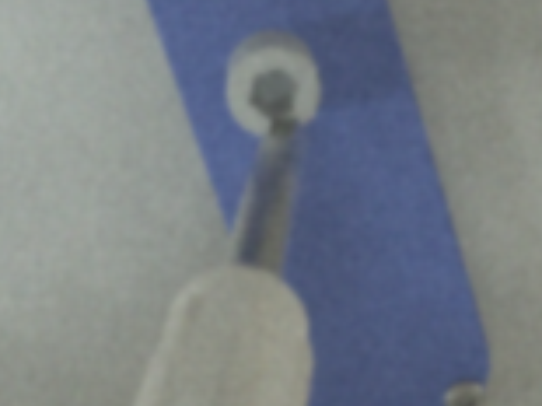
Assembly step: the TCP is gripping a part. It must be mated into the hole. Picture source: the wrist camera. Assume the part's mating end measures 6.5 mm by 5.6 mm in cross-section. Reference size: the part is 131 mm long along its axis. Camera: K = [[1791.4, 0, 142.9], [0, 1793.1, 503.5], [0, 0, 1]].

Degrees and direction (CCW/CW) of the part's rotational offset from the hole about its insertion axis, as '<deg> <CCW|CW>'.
18 CW
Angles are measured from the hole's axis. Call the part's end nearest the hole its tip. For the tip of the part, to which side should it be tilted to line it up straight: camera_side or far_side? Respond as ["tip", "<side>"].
["tip", "camera_side"]
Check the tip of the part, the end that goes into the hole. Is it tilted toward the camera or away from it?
Away from it
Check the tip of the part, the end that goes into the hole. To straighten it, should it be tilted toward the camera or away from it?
Toward the camera
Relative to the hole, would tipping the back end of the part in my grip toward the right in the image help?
Yes
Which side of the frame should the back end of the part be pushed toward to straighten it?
Right
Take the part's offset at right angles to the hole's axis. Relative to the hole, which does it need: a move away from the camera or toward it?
toward
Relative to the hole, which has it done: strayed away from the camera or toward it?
away
